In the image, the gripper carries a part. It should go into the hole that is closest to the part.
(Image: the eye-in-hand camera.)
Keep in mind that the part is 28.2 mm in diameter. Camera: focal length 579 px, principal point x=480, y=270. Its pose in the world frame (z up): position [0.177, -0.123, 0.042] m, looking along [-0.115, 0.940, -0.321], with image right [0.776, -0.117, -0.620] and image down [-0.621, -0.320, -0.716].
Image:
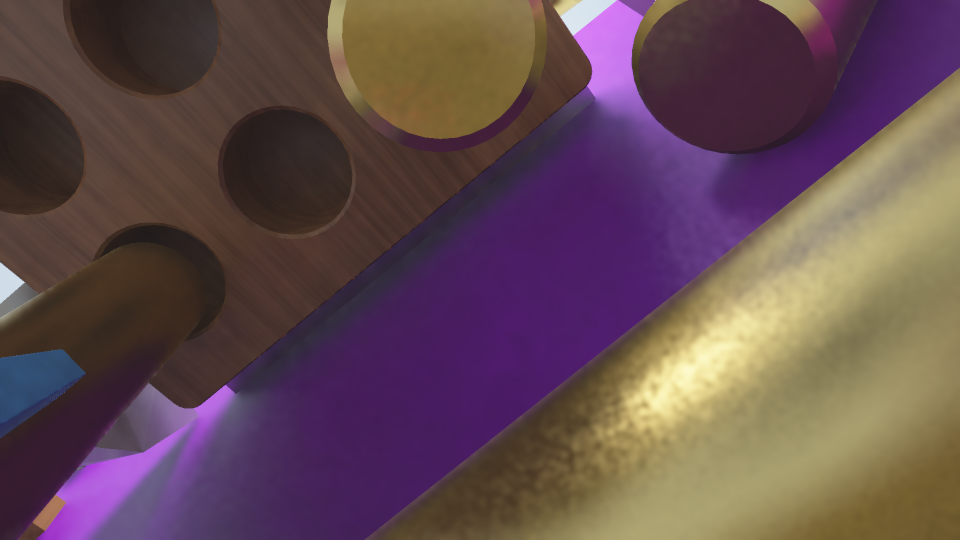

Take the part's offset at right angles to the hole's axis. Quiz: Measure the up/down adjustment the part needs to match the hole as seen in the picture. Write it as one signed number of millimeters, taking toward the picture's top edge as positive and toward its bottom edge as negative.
+1 mm
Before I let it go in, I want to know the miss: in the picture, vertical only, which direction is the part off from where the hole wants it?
Down
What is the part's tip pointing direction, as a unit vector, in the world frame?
[0.00, 1.00, 0.00]
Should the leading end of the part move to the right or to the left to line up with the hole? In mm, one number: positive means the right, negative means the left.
+2
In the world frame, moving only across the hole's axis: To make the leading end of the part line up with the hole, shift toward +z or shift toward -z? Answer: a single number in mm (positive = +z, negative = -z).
0
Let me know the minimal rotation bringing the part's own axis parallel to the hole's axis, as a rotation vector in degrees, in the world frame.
[0, 0, 0]
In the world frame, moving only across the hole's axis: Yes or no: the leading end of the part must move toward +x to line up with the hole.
Yes
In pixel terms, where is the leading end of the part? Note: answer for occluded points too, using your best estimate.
x=153, y=290
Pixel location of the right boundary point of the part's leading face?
x=201, y=289
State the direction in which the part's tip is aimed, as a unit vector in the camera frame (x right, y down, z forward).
[-0.12, -0.32, 0.94]
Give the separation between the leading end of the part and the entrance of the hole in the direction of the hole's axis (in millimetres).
1 mm
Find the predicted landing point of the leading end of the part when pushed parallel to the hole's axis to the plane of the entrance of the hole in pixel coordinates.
x=155, y=289
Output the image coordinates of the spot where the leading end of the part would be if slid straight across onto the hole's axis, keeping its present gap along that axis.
x=159, y=286
